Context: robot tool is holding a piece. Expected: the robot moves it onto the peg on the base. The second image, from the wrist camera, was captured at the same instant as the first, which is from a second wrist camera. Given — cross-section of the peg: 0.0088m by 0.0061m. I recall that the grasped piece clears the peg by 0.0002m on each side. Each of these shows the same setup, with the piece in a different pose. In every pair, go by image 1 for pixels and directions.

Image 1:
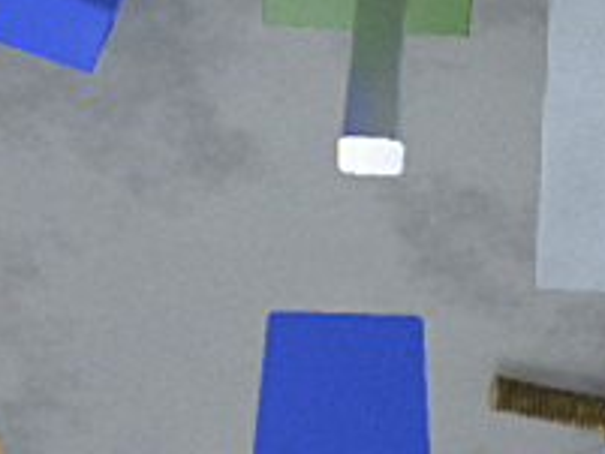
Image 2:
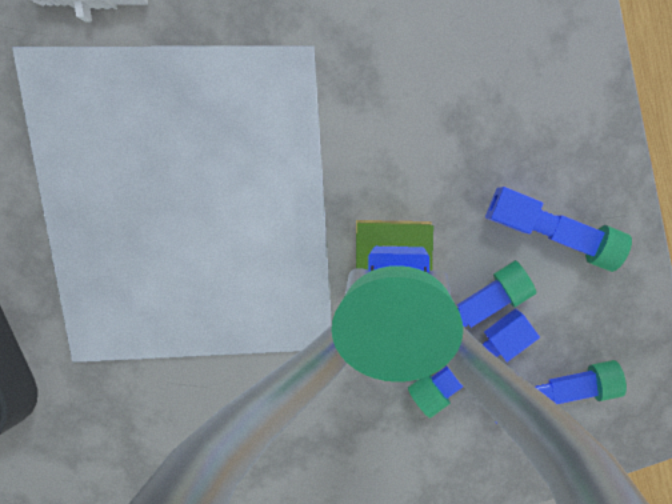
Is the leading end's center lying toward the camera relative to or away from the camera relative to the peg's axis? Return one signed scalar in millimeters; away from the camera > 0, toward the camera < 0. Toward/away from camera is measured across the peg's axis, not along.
2.3

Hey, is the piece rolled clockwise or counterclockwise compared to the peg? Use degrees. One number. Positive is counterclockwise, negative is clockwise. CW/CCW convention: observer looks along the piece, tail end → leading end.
0

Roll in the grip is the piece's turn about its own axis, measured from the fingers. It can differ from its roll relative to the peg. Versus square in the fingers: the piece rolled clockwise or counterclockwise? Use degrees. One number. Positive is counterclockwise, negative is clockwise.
0
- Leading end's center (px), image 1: [344, 356]
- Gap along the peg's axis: 28.4 mm

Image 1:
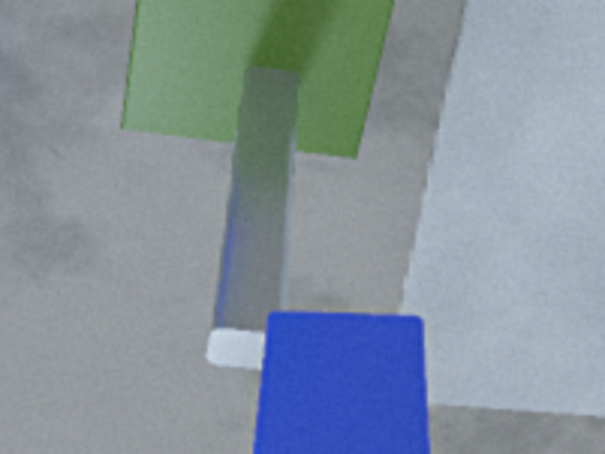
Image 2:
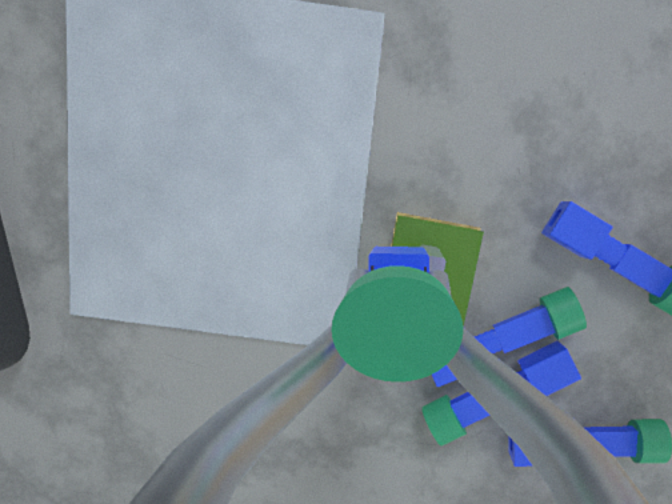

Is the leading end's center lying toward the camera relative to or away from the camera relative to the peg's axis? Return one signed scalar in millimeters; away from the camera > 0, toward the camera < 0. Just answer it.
-1.6

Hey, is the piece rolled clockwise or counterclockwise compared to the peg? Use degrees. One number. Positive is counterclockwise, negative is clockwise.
9

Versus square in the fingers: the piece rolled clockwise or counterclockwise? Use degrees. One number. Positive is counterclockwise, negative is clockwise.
0
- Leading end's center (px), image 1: [344, 356]
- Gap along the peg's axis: 1.8 mm

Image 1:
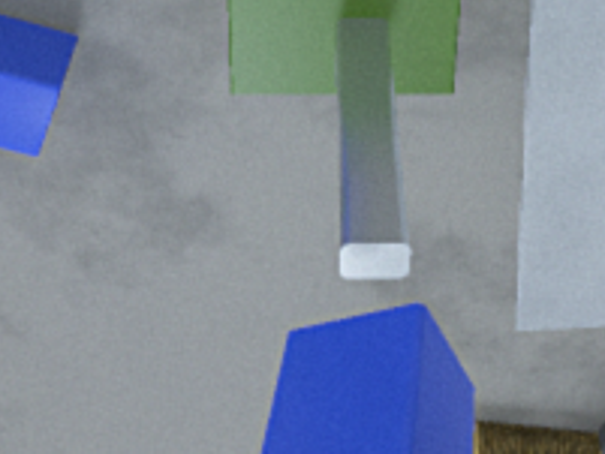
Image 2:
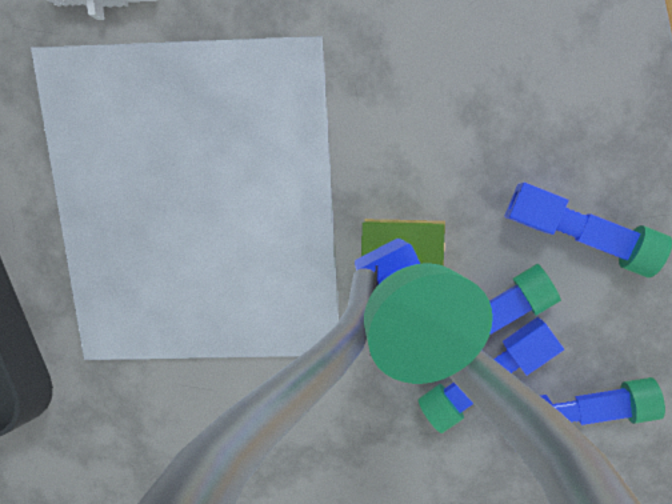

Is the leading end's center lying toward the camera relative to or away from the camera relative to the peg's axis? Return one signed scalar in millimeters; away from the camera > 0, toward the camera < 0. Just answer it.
0.0

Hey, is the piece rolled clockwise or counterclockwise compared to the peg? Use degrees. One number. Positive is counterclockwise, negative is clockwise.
28

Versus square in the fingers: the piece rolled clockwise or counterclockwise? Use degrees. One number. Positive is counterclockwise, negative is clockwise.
28
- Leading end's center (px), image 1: [381, 359]
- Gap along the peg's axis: 13.1 mm
